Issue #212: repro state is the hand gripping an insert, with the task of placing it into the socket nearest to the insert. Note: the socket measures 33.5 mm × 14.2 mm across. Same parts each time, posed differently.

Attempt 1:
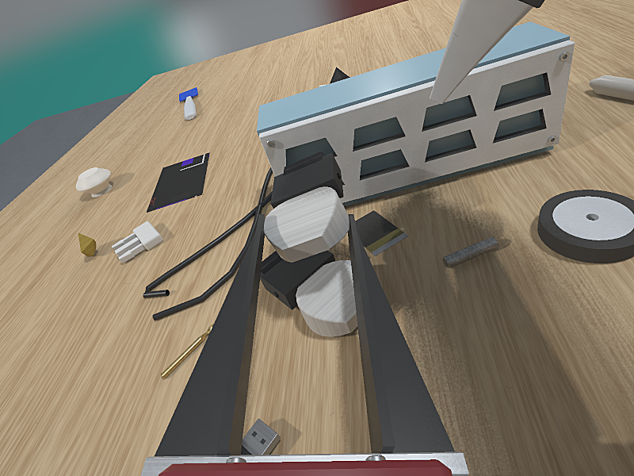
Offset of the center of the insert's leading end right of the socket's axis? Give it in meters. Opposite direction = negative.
-0.0018

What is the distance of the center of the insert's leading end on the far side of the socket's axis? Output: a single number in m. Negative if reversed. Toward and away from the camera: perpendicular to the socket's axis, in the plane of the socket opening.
0.0011

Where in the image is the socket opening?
(308, 153)

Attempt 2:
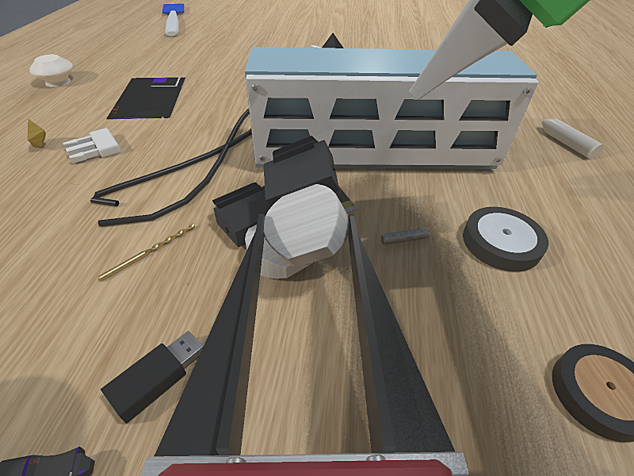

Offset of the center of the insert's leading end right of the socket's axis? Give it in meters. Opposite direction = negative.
0.0064

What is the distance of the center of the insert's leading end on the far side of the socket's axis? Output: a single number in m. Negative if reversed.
0.0019

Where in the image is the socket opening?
(288, 108)
